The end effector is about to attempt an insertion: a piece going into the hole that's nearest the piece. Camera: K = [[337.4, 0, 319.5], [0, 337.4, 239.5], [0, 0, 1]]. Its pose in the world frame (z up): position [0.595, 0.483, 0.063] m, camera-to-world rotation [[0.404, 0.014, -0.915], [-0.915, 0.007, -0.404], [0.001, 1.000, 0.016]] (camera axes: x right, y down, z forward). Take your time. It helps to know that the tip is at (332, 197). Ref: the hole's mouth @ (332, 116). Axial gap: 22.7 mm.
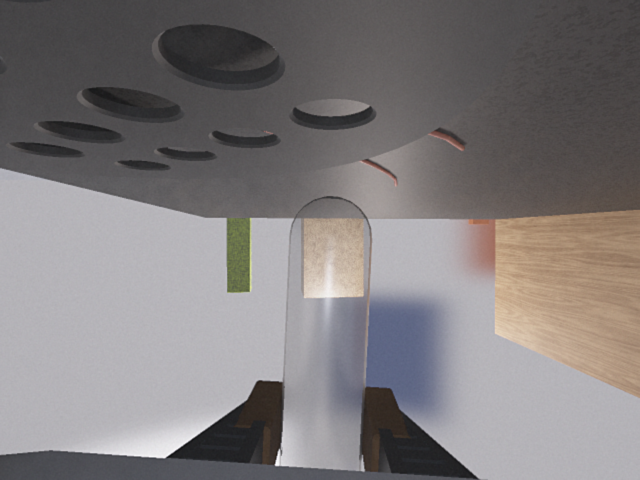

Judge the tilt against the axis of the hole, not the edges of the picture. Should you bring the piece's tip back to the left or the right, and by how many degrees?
The left, 2.7°
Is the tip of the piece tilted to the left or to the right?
The tip is tilted to the right.
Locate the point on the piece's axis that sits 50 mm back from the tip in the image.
(323, 393)
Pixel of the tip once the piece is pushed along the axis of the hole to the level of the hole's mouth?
(332, 106)
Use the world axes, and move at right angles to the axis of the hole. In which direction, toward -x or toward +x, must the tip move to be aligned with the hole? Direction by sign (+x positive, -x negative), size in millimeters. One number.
-6.3
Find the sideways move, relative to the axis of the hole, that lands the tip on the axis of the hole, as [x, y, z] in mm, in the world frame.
[-6.3, -3.1, 0.0]
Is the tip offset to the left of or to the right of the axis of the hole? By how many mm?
0.0 mm
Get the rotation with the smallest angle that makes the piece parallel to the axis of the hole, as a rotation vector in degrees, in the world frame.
[3, 1, 0]
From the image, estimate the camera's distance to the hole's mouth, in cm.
9.8 cm
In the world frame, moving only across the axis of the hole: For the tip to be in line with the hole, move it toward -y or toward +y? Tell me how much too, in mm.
-y, 3.1 mm
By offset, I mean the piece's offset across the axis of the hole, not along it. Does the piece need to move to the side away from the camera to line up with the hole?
Yes
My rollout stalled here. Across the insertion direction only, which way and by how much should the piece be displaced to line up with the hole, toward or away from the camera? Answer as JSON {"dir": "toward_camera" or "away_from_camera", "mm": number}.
{"dir": "away_from_camera", "mm": 7.0}
